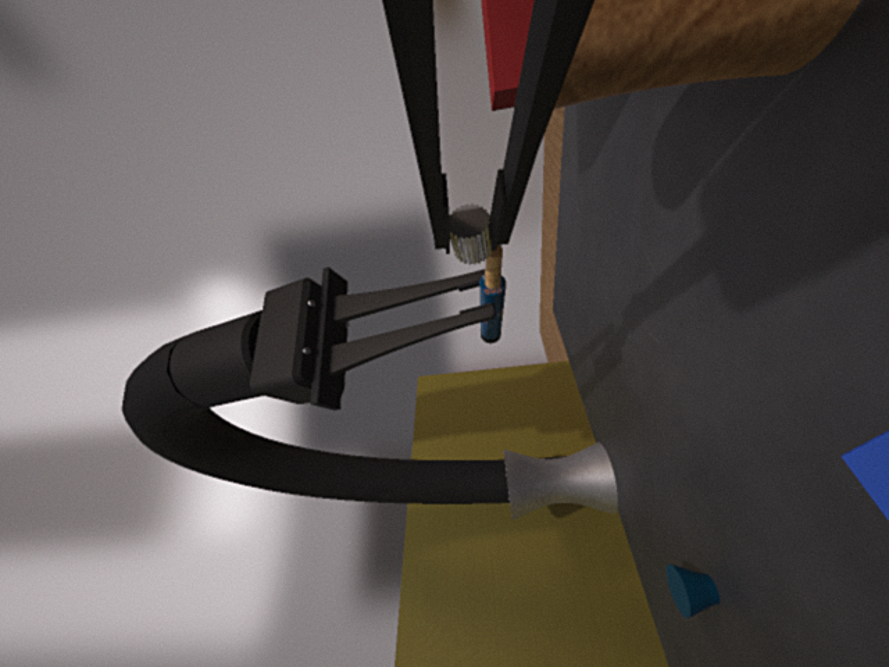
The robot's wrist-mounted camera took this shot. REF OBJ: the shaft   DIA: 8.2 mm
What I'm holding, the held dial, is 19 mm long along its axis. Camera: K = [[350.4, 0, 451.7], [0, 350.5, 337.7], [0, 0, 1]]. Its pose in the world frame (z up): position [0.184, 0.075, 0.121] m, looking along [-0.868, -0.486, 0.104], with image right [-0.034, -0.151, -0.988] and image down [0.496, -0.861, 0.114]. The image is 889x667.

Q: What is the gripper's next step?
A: Tilt the held dial's back end 5° right, pivoting on its leading end. Move the held dial 10 mm right and 1 mm to the near side. Then guide it straight on.
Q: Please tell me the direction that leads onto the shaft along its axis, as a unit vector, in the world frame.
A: [-0.60, -0.80, 0.06]
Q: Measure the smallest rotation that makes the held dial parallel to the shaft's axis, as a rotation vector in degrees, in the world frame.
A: [-4, 3, 0]
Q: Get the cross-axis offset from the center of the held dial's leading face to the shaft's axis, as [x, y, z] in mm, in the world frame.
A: [0.8, -1.4, -9.9]
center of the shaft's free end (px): [494, 250]
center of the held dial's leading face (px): [473, 248]
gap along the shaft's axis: 1 mm
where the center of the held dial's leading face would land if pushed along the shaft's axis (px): [473, 250]
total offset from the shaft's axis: 10 mm
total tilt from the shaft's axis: 5°
